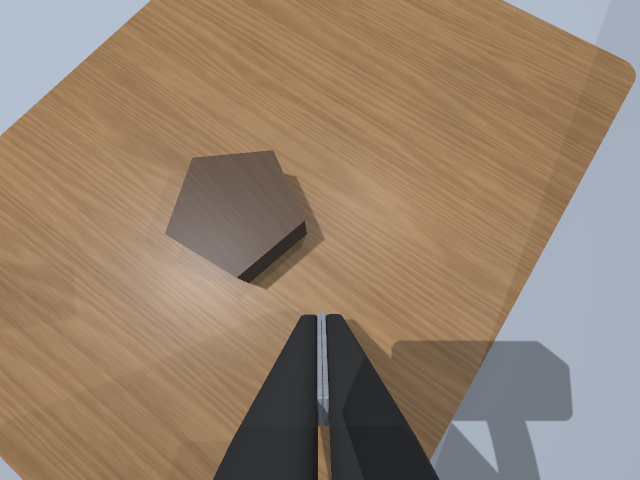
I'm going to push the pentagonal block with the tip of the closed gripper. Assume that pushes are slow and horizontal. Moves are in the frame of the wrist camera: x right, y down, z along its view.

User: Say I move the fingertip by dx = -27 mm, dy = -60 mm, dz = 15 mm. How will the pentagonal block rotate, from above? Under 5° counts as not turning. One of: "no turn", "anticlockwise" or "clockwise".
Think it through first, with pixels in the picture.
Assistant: The push goes from (321, 323) to (263, 185).
In the picture, it goes mostly up.
The center of mass is at (240, 214).
The push's line passes right of the center of mass.
Pushing up, right of the center of mass, turns it counterclockwise.
Answer: anticlockwise

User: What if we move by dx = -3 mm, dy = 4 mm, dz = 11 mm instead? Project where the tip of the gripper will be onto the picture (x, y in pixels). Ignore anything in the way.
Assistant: (315, 324)

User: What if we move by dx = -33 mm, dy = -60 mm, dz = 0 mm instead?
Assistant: (242, 178)
